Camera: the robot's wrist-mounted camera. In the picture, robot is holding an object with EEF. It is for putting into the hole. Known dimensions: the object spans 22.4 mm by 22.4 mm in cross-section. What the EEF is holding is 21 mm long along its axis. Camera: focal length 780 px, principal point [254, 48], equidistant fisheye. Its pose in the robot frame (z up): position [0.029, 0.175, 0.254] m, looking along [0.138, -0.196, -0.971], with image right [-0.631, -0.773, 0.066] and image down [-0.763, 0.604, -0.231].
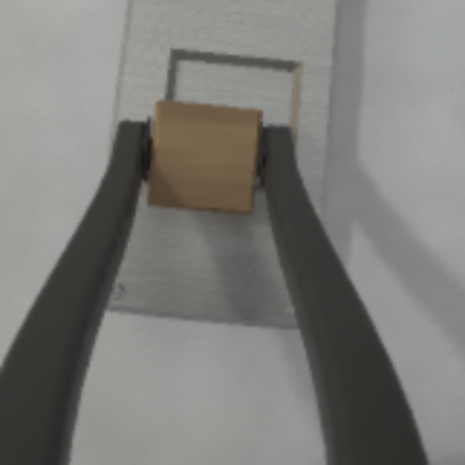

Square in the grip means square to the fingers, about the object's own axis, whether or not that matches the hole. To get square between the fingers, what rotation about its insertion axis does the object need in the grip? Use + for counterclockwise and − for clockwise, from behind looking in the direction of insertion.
4°
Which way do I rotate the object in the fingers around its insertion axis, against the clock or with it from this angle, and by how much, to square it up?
Against the clock, 4°
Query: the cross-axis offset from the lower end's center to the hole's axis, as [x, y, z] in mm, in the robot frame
[1.4, -10.9, 0.0]
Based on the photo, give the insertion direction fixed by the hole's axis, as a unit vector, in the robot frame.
[0.00, 0.00, -1.00]
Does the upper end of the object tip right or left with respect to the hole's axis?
right
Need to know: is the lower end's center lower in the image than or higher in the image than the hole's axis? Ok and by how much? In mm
lower, 8 mm
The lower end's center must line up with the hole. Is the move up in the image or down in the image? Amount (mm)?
up, 8 mm
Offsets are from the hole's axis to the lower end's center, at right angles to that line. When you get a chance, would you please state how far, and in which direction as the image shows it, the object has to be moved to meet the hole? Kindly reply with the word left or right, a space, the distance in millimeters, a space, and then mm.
right 8 mm
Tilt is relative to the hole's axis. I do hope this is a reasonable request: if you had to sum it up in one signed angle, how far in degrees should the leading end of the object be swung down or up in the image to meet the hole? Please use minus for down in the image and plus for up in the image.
-10°
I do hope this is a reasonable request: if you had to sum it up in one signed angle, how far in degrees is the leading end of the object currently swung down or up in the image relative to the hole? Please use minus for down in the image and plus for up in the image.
+10°
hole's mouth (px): [230, 121]
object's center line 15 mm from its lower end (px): [203, 156]
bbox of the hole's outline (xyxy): [164, 56, 294, 186]
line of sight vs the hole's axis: 8 degrees
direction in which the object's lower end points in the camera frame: [-0.13, 0.06, 0.99]
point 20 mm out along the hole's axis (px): [234, 108]
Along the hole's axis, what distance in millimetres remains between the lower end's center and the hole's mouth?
Can't tell exactly from nearly end-on: roughly 0 to 13 mm. A look from the side would help.
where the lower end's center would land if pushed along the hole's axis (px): [198, 153]
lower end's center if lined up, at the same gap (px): [231, 118]
